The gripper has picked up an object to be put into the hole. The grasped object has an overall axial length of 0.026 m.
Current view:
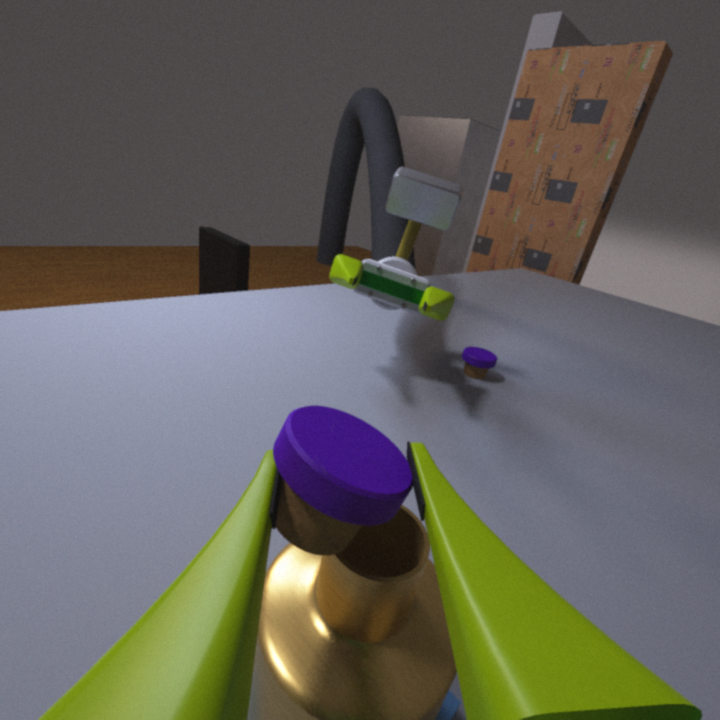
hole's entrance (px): x=378, y=533
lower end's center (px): x=311, y=518
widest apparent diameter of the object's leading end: 89 px
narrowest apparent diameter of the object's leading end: 58 px
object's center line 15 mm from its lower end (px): x=334, y=477
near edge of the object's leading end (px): x=302, y=550
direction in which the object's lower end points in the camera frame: [-0.45, 0.85, 0.27]
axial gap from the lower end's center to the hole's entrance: 4 mm
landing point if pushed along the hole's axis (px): x=309, y=529
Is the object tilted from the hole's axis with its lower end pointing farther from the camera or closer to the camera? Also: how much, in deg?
9° closer
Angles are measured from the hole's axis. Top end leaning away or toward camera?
away
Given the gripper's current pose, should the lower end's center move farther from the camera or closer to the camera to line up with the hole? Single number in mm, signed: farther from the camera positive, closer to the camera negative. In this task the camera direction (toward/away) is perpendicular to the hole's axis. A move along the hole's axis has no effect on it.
+4
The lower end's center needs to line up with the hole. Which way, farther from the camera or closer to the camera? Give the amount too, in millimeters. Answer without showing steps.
4 mm farther
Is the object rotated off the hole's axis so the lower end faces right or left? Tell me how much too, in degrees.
17° left
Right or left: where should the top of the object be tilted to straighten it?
left
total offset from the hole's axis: 20 mm
